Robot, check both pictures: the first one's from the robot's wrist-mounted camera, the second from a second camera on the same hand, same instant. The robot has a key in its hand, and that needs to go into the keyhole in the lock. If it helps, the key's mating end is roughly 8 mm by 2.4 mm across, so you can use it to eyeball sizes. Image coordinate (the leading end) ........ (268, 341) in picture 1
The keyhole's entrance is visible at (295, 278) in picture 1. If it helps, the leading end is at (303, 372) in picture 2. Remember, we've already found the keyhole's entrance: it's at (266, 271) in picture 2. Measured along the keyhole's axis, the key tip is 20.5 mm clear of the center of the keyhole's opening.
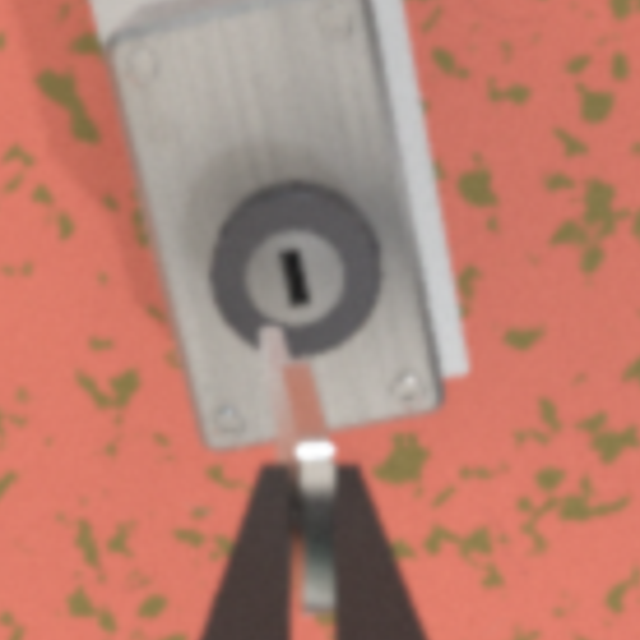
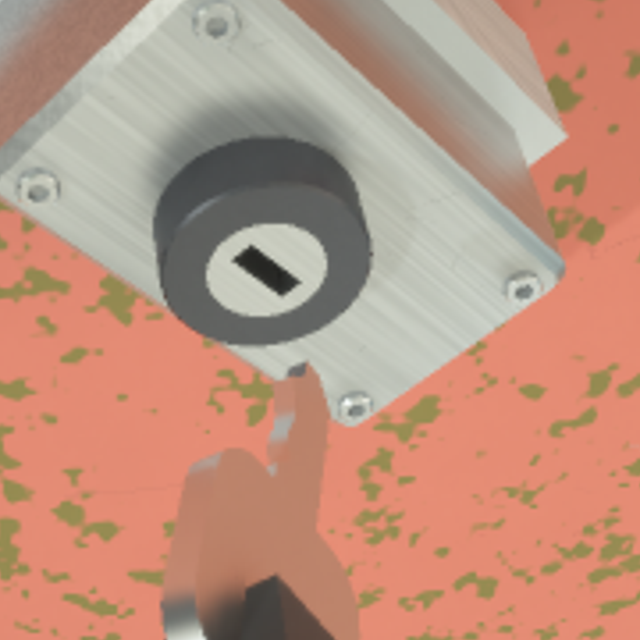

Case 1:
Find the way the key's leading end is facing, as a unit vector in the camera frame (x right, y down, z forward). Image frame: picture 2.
[0.11, -0.73, 0.67]
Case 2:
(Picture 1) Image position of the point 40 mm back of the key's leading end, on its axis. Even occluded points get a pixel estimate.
(310, 518)
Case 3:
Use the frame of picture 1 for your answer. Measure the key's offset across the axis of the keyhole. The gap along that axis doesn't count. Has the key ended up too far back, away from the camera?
Yes
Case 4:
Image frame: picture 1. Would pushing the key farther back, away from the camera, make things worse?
Yes
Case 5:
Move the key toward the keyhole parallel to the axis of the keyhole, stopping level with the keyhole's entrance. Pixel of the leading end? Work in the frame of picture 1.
(274, 297)
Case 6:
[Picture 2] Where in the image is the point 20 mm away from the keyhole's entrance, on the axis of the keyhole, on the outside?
(292, 396)
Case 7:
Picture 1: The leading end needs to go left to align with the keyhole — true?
No
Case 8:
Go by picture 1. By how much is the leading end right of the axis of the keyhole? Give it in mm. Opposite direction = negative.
-3
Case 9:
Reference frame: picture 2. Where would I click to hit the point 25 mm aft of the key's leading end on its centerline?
(279, 544)
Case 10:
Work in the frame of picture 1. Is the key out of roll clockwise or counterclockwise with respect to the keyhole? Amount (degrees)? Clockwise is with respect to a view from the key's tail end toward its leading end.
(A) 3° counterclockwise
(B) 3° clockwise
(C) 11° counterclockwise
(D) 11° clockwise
D
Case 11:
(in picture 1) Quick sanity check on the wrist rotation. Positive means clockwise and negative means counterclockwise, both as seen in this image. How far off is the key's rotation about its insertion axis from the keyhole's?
11°
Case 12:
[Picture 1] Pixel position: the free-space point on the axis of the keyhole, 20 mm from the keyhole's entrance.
(291, 320)
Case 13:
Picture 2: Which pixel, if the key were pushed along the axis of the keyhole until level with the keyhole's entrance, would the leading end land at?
(276, 243)
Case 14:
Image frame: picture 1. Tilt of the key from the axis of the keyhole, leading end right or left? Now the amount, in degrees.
Left, 10°
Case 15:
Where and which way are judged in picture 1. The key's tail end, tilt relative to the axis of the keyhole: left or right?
Right
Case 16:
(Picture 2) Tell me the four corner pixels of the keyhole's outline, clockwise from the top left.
(230, 260), (251, 243), (302, 281), (282, 297)
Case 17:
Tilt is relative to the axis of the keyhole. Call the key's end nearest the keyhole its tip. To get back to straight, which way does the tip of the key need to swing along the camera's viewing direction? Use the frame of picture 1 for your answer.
Away from the camera
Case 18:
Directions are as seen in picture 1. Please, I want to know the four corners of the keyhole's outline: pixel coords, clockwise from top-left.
(277, 251), (299, 247), (312, 304), (290, 308)
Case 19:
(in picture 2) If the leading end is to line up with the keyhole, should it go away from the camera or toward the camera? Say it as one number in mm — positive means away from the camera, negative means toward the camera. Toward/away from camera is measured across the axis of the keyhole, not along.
4
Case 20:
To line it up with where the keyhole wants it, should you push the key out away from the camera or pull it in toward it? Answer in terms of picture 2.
Push out
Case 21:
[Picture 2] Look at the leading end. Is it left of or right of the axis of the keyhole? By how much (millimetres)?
Right, 2 mm
